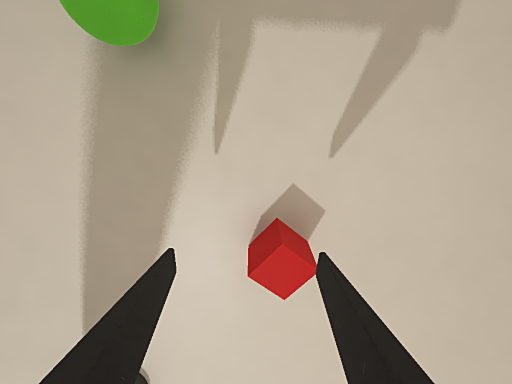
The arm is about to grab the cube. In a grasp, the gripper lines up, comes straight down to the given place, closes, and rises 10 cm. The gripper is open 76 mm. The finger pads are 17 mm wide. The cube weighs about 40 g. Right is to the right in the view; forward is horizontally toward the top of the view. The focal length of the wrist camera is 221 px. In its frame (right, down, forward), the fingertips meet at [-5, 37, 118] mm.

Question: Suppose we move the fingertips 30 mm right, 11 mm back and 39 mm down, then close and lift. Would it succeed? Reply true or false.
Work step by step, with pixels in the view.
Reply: Open fingertips: [237, 235] and [342, 238]
Their height above the table: 21 mm
Way in: clear.
The fingers overlap it by 15 mm from their tips.
They meet a corner or a slope.
That's too steep for friction to hold.
Answer: false

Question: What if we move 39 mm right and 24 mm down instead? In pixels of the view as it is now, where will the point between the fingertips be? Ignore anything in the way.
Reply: [309, 235]

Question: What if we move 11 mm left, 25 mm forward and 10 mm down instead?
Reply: [226, 212]
